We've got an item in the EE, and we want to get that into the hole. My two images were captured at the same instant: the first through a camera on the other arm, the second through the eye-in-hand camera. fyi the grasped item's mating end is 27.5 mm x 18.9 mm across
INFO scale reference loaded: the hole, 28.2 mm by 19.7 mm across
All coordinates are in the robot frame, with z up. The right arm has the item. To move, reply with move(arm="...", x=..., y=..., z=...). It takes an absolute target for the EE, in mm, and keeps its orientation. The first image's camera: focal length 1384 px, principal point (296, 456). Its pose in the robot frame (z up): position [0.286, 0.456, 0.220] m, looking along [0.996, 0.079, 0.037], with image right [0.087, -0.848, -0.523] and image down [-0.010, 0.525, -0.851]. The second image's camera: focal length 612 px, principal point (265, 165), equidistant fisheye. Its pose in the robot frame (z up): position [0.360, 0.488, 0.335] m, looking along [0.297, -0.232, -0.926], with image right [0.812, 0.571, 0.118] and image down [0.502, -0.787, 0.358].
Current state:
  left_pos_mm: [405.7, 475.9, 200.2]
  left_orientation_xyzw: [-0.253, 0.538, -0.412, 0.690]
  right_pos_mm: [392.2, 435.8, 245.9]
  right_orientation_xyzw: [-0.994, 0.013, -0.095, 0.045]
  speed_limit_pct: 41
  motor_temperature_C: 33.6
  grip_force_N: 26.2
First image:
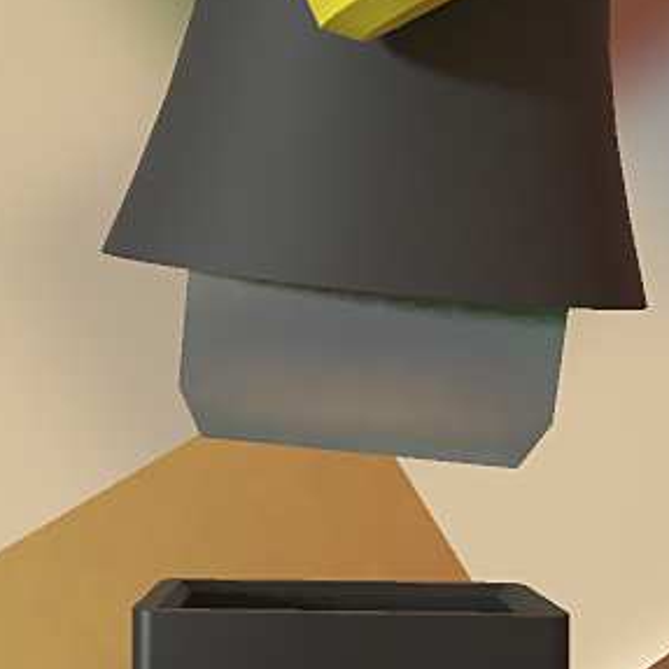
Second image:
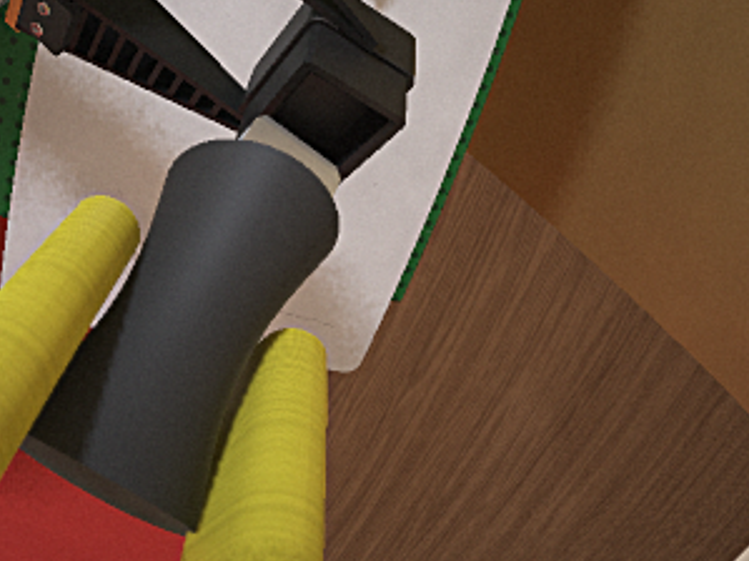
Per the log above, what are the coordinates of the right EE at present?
[392.2, 435.8, 245.9]
